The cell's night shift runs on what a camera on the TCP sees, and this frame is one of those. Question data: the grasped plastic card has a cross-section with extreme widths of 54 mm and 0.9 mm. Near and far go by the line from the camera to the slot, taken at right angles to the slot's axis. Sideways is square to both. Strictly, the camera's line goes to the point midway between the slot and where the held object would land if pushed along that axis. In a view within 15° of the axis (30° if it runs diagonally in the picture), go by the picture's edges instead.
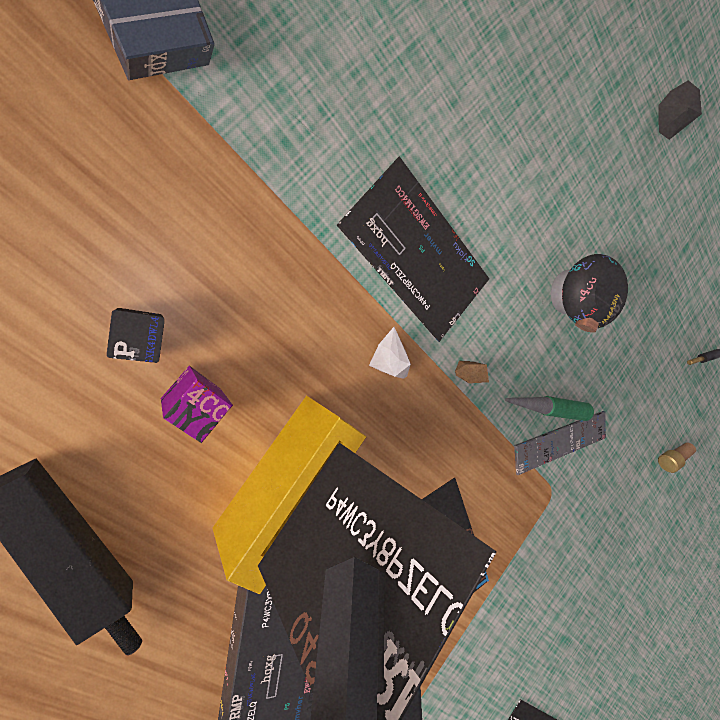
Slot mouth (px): (303, 497)
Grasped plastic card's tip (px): (300, 502)
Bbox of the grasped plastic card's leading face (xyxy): [259, 445, 338, 563]
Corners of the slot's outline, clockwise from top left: (339, 440), (343, 443), (265, 557), (260, 555)
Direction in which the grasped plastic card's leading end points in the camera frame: [-0.43, -0.11, 0.89]
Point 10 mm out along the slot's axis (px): (311, 508)
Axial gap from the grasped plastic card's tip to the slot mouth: 12.5 mm
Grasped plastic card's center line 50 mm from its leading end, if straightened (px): (355, 579)
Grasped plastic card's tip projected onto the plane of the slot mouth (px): (290, 489)
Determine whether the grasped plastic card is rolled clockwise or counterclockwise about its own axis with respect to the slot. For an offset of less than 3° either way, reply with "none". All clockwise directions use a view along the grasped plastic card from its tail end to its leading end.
none
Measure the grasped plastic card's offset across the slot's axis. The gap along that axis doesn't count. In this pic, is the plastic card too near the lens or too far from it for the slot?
Too near
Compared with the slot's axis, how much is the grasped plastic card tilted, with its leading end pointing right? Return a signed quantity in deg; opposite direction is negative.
-1
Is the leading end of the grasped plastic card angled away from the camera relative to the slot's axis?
Yes
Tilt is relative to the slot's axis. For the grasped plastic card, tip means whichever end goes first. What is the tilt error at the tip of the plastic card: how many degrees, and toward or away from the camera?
2° away from the camera
